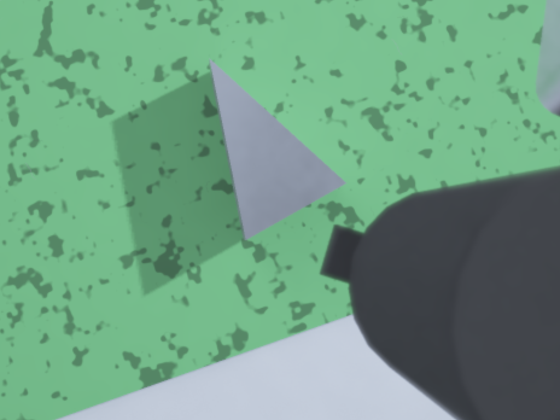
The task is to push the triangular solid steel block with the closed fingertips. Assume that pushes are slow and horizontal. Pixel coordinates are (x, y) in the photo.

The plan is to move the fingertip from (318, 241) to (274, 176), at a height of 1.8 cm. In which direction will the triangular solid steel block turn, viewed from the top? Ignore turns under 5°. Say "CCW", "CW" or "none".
none

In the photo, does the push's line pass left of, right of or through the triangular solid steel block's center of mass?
Through it

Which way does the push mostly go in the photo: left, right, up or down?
up
